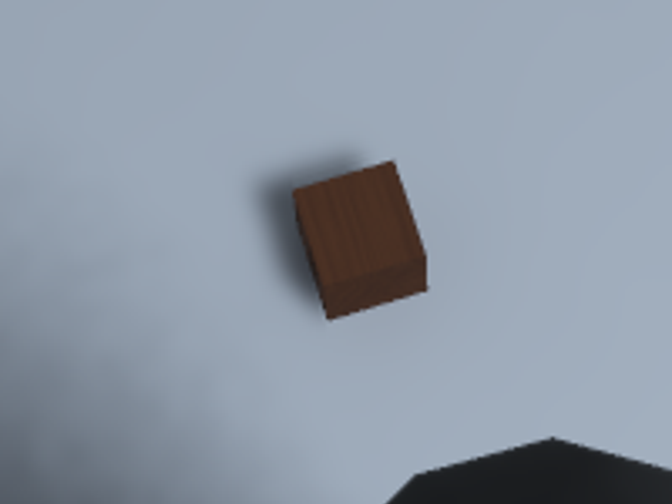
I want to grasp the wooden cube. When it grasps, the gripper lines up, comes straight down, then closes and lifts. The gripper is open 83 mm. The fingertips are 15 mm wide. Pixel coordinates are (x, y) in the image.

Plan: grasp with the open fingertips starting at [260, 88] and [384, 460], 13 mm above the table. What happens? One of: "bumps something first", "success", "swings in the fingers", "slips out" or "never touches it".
success
